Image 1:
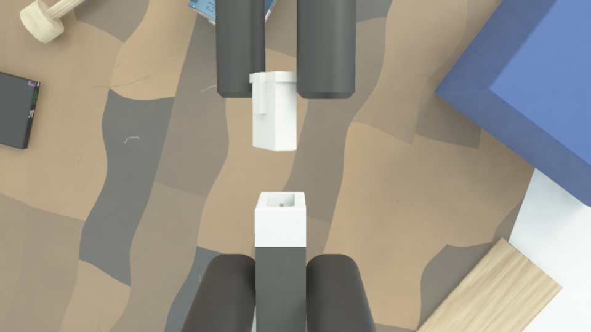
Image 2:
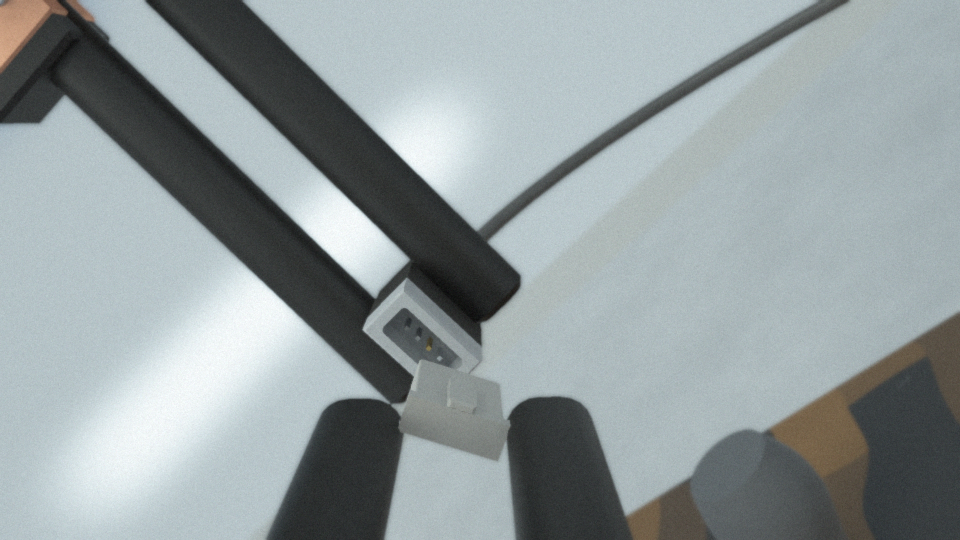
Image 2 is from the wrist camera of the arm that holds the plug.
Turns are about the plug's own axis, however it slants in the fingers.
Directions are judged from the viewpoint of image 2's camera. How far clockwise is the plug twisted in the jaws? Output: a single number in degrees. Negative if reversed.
+19.0
